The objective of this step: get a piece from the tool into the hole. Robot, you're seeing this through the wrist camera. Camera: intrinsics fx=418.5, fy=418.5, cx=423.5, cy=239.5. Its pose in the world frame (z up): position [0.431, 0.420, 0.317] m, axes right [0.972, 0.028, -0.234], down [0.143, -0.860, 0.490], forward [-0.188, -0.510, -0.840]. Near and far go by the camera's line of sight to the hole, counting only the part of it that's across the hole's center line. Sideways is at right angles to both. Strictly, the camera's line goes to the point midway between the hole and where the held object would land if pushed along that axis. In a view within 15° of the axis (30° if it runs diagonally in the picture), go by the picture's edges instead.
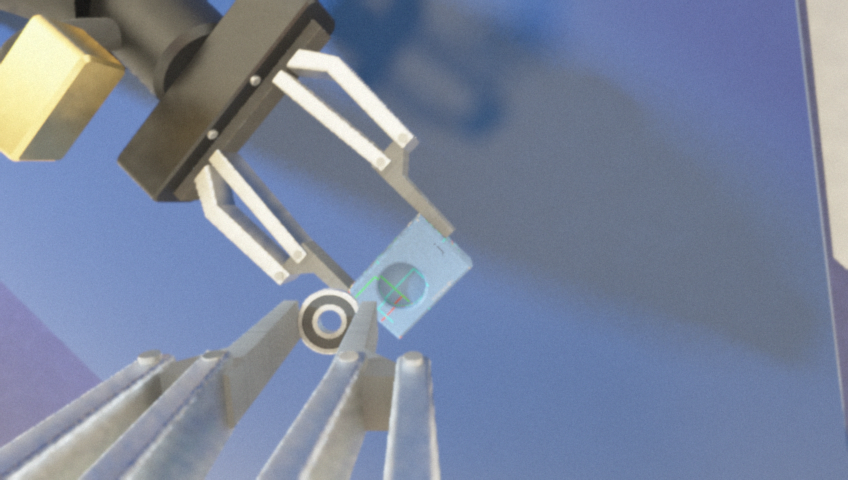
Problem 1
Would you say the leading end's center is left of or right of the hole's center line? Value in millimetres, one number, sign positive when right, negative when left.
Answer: -20.5
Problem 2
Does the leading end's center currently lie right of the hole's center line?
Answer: no
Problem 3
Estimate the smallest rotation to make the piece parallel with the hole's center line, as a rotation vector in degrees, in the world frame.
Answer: [14, -4, -2]
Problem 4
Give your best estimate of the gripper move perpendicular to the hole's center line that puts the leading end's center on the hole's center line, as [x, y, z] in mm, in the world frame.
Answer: [20.7, -2.7, -3.3]
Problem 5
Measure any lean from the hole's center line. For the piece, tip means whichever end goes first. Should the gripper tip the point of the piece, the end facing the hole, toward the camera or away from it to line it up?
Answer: Toward the camera
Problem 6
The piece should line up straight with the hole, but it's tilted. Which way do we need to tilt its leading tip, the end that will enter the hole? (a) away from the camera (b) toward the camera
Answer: b
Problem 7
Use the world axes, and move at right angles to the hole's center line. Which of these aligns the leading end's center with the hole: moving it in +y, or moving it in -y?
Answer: -y
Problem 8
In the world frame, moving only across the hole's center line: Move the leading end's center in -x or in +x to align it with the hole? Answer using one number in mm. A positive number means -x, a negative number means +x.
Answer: -20.7
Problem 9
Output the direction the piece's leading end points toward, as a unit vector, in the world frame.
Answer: [-0.23, -0.54, -0.81]
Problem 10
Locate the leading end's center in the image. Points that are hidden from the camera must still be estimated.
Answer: [332, 318]
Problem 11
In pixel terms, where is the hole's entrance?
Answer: [401, 286]
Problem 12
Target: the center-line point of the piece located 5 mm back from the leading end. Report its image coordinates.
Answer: [330, 321]
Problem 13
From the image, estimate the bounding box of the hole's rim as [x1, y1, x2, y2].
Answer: [377, 263, 425, 309]
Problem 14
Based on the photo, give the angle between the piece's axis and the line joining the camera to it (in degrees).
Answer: 12°
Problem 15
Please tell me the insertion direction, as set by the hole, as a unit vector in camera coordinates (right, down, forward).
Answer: [0.03, -0.20, 0.98]
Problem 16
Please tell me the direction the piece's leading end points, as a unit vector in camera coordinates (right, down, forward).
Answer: [-0.05, 0.04, 1.00]
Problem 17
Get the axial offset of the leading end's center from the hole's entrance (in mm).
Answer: 48.3 mm
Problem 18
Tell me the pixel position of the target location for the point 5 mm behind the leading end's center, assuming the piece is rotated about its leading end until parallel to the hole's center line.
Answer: [329, 324]
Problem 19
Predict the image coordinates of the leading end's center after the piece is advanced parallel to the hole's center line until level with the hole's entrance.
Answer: [357, 279]
